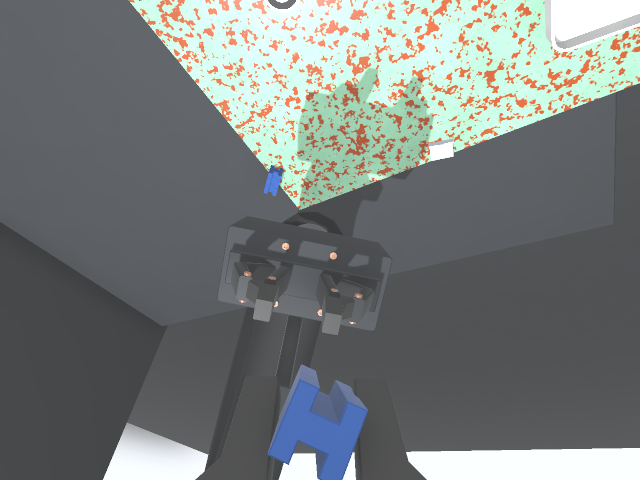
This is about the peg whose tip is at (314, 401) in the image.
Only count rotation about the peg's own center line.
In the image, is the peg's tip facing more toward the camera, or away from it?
away

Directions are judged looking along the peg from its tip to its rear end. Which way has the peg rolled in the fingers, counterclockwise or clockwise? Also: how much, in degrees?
counterclockwise, 22°
